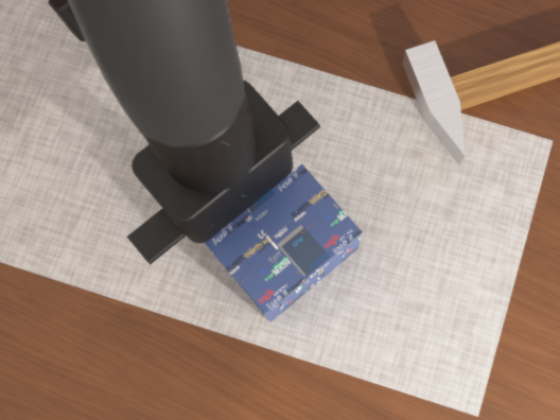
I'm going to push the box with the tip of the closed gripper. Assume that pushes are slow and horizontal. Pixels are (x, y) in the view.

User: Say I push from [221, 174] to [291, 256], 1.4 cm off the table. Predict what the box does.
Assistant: It slides along with almost no turn.
